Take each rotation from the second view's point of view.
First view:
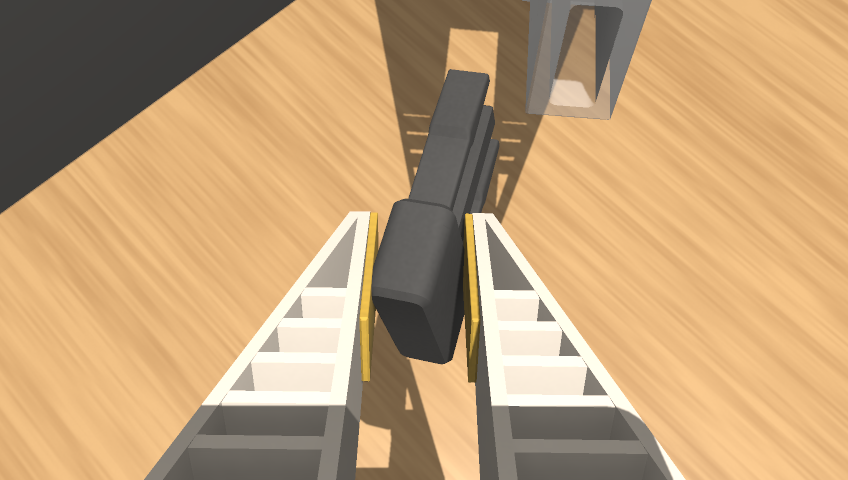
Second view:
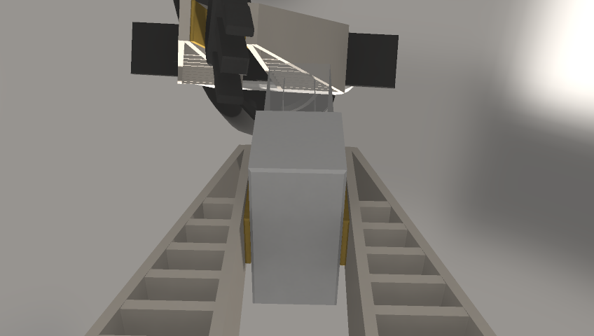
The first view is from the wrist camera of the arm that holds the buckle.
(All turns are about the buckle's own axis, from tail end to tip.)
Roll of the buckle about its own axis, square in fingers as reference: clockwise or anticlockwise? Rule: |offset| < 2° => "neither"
Clockwise
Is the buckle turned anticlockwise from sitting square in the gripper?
No
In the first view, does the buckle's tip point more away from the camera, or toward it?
Away
